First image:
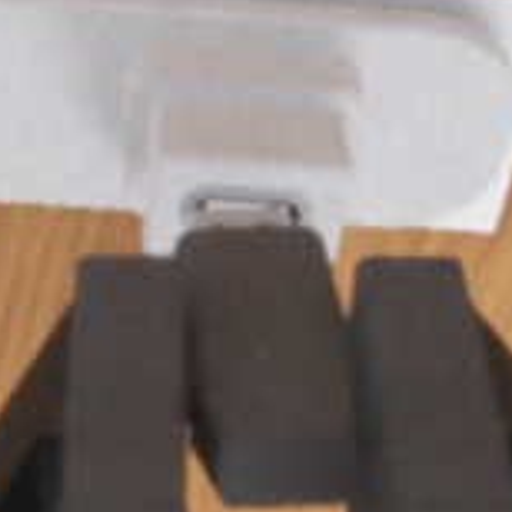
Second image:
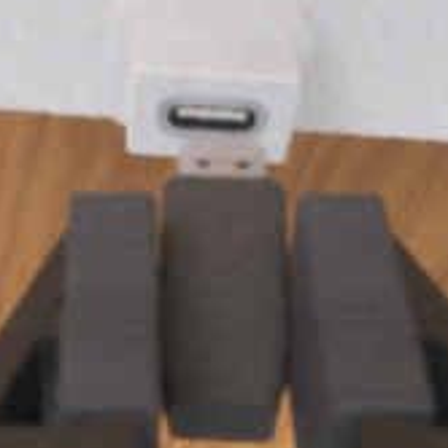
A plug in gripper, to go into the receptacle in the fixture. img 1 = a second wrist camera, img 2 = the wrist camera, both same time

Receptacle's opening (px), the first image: (246, 213)
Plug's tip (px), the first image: (238, 219)
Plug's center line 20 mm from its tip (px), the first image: (266, 366)
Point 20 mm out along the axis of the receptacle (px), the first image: (259, 386)
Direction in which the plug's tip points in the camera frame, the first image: [-0.04, -0.58, 0.81]
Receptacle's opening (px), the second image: (212, 118)
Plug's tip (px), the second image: (222, 148)
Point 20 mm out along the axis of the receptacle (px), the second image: (224, 254)
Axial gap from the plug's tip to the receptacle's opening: 0.0028 m
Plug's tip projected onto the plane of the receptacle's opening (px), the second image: (220, 131)
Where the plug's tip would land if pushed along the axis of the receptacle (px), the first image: (236, 197)
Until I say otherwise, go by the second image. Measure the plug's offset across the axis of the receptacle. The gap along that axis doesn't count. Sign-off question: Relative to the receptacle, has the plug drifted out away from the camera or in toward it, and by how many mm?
Out away from the camera, 1.7 mm
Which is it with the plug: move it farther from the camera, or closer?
Move it closer to the camera, 1.7 mm.
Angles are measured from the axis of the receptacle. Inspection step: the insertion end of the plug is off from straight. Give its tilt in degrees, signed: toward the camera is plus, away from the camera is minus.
8°
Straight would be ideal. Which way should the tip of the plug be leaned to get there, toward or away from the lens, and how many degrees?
Away from the lens, 8°
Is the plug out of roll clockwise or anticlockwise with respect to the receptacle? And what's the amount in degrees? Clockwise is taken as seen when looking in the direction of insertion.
5° anticlockwise
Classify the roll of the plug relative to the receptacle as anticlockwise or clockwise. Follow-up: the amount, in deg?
5° anticlockwise
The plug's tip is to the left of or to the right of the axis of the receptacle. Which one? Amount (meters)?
0.0007 m right
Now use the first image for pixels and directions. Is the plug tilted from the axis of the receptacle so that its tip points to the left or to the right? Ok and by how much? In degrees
4° left
